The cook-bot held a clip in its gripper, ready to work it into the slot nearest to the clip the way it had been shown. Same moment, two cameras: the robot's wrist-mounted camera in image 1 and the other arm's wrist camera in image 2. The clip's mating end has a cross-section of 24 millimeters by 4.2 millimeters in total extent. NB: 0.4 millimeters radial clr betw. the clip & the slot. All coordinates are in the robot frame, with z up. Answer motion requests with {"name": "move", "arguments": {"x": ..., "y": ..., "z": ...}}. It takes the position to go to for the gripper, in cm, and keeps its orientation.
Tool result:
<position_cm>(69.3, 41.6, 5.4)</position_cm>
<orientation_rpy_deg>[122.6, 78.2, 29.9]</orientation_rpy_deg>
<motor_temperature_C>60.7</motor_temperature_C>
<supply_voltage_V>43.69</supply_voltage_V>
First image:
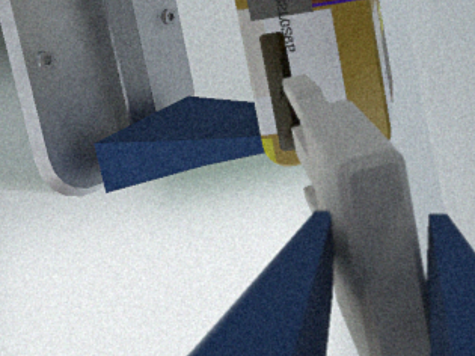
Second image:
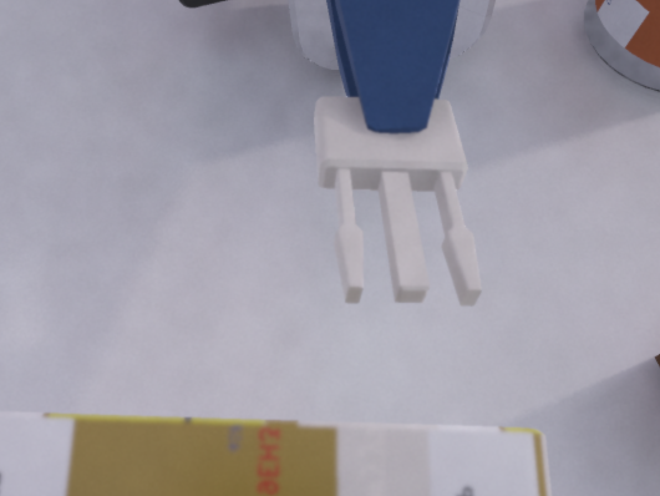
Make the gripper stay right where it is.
{"name": "move", "arguments": {"x": 69.3, "y": 41.6, "z": 5.4}}
